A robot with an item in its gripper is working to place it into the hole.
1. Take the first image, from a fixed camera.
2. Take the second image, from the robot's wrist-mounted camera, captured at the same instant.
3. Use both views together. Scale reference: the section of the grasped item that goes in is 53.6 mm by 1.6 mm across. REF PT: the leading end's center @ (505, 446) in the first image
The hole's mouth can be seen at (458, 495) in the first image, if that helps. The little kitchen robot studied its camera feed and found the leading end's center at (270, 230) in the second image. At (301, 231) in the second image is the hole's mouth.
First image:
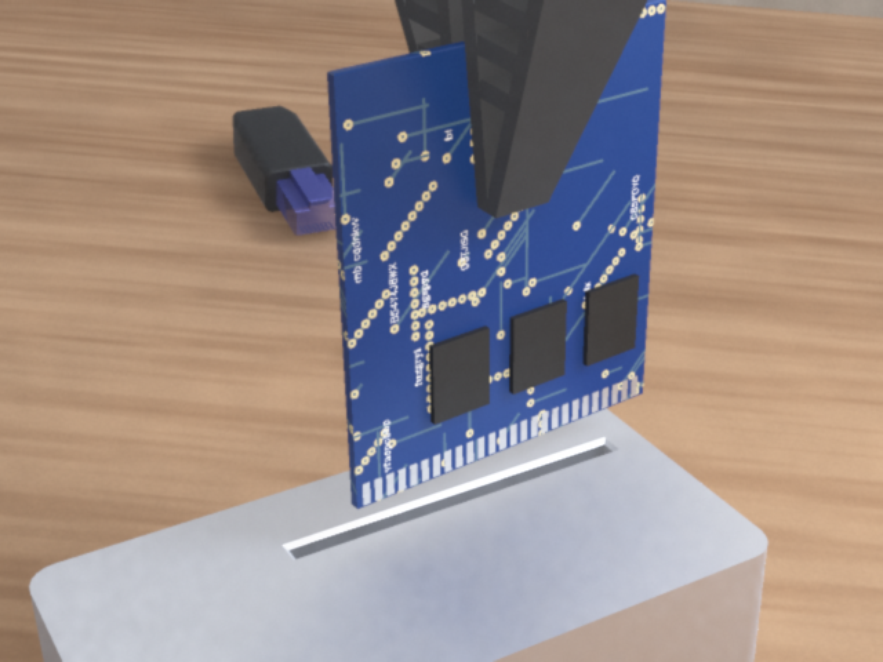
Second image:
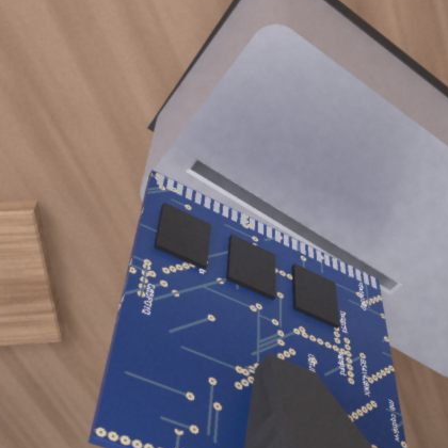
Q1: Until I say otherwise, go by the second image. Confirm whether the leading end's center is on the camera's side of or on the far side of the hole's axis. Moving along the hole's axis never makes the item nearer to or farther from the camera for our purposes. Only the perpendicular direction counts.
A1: camera's side
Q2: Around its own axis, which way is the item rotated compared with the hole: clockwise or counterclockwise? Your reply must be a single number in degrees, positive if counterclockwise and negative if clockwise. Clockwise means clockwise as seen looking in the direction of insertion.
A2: 6
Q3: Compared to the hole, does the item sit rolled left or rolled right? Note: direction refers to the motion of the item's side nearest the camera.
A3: left
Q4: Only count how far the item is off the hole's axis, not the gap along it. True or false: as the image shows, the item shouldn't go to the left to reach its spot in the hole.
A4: True
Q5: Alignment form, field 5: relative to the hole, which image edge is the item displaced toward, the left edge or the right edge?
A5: Left edge
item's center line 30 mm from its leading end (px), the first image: (506, 267)
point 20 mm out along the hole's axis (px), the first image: (457, 380)
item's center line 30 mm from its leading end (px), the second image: (270, 332)
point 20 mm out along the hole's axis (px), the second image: (304, 292)
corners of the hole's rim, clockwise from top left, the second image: (197, 161), (398, 285), (390, 292), (189, 170)
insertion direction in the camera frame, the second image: [-0.03, -0.65, 0.76]
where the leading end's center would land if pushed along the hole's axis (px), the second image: (270, 213)
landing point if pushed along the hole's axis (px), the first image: (505, 479)
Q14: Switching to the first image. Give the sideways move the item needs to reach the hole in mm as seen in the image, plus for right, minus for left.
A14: -7.1 mm
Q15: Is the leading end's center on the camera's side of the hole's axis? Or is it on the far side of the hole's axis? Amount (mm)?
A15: far side, 4.1 mm
